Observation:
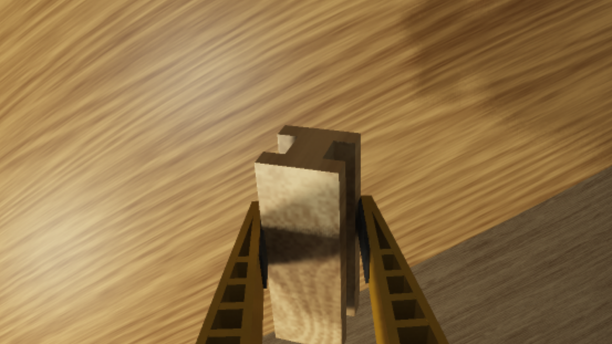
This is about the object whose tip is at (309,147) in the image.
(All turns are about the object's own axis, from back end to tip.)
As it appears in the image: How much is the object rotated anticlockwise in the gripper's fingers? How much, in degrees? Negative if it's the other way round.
-19.8
